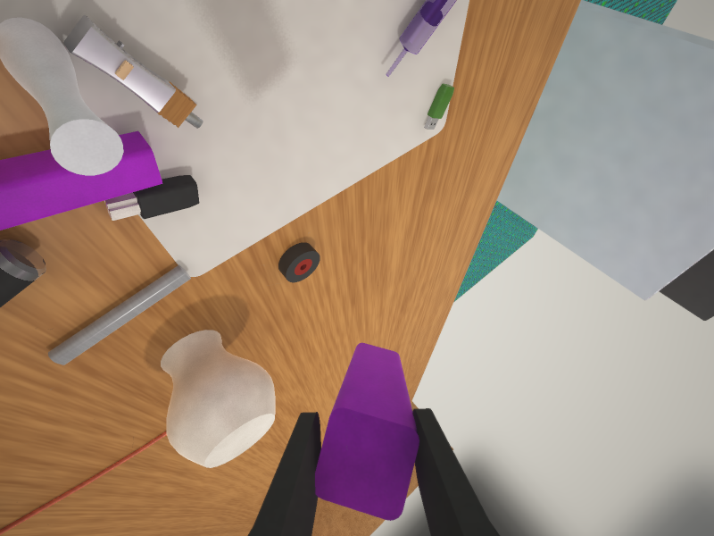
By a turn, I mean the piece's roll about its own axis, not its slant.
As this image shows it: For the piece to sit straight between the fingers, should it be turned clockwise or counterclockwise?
counterclockwise
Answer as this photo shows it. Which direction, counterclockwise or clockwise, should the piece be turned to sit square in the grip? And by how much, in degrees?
17 deg counterclockwise
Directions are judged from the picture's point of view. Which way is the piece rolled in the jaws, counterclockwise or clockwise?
clockwise
